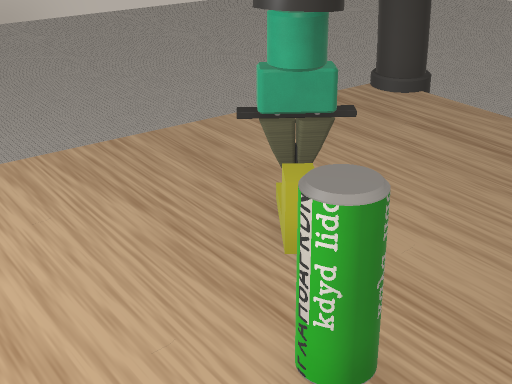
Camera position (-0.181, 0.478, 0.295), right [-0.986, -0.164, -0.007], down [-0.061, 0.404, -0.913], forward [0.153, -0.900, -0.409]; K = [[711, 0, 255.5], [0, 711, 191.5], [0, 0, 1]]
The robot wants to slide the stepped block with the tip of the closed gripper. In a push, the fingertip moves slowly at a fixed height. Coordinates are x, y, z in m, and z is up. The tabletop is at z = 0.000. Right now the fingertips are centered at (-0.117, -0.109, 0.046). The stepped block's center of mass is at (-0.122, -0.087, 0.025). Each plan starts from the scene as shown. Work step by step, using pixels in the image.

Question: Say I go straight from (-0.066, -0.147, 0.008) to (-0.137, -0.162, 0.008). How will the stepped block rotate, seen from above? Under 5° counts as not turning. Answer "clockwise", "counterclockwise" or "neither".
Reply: Center of mass: (296, 207)
Path: (246, 193) to (321, 192)
Looking along the push, its line passes 0.070 m left of the center of mass.
Pushing on the left turns it clockwise.
Answer: clockwise

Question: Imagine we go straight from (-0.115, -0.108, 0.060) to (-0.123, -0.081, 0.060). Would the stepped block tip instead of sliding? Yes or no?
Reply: Center of mass: (296, 207)
Path: (293, 161) to (298, 173)
The push is 0.060 m up, and the edge of the base is 0.038 m past the center of mass.
Tipping takes table friction over about 0.6, and most tables have less.
Answer: No
